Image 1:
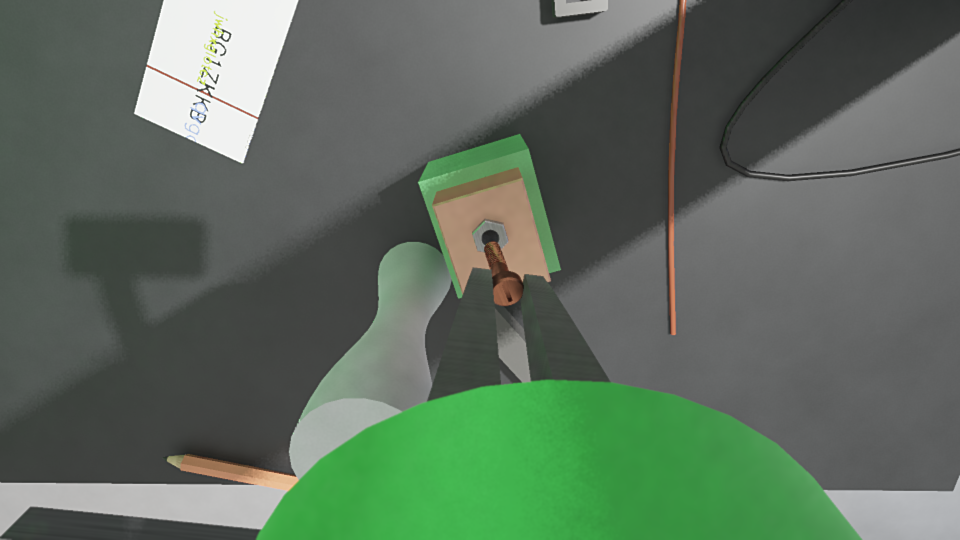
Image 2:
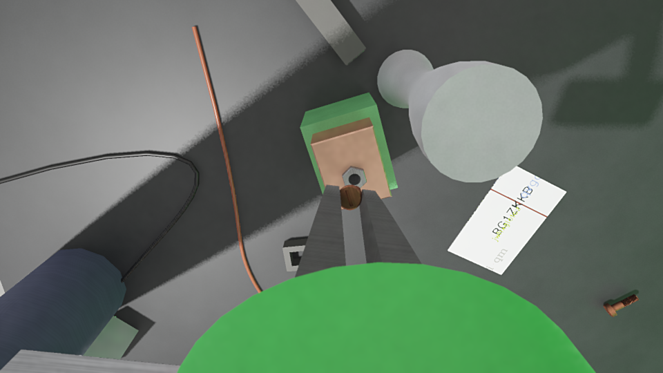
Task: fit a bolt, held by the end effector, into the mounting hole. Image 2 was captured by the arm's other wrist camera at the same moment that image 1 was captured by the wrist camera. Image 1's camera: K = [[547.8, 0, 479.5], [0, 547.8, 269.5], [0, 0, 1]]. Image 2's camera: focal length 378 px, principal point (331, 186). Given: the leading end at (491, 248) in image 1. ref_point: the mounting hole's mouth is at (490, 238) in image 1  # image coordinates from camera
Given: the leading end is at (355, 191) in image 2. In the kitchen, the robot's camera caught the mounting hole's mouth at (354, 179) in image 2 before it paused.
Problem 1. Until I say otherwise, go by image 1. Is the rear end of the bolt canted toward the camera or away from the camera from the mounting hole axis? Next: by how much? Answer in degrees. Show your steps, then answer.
Leading end at (491, 248)
20 mm back along its center line: (503, 282)
If it were straight, that would be at (493, 267)
The difference has a component of 16.1 px away from the camera
At about 2.9 px/mm, that's 16.1 / 2.9 = 5.6 mm
Its rear end leans asin(5.6 / 20) = 16° that way, so its leading end points toward the camera
Final answer: Away, 16°
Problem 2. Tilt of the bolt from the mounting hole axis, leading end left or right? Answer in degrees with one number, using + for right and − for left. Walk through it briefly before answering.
Leading end at (491, 248)
20 mm back along its center line: (503, 282)
If it were straight, that would be at (493, 267)
The difference has a component of 9.6 px right
At about 3.11 px/mm, that's 9.6 / 3.11 = 3.1 mm
Its rear end leans asin(3.1 / 20) = 9° that way, so its leading end points left
Final answer: -9
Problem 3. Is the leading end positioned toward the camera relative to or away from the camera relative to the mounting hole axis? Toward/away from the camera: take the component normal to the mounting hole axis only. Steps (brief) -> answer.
Image 1: leading end at (491, 248), mounting hole at (490, 238)
Image 2: leading end at (355, 191), mounting hole at (354, 179)
Let g be the gap along the axis, d the offset away from image 1's camera, and s the offset to the right in image 1
s ≈ 0.3 mm
In image 1 it looks 3.5 mm out along the axis: 0.3 g + 0.95 d = 3.5
In image 2 it looks 6.1 mm out along the axis: 0.36 g - 0.93 d - 0.09 s = 6.1
Solving: g = 14.6 mm, d = -0.9 mm
Final answer: Toward
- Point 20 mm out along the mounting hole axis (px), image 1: (491, 255)
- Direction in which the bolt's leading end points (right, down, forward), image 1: [-0.18, -0.58, 0.79]
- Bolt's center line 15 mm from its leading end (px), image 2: (352, 194)
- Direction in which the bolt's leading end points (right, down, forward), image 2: [0.18, -0.11, 0.98]
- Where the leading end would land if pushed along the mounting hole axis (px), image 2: (354, 181)
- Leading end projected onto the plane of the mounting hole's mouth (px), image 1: (490, 235)
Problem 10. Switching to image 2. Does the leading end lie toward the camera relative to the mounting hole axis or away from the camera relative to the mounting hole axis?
Away
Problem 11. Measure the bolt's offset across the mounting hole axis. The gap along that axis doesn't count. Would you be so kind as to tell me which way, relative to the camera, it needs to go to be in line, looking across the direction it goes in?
Toward the camera
